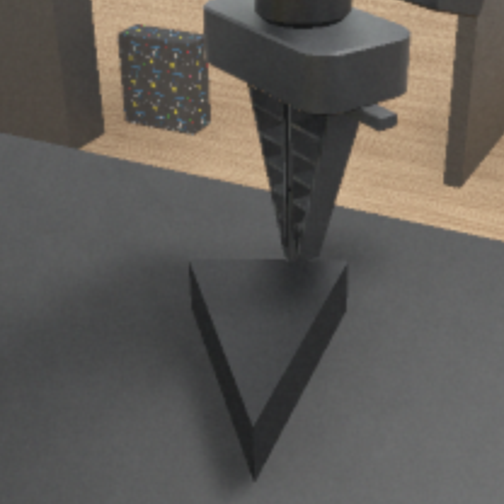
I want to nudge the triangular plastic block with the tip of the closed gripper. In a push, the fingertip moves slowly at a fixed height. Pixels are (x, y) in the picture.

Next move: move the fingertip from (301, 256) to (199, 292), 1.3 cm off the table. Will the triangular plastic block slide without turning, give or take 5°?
No.
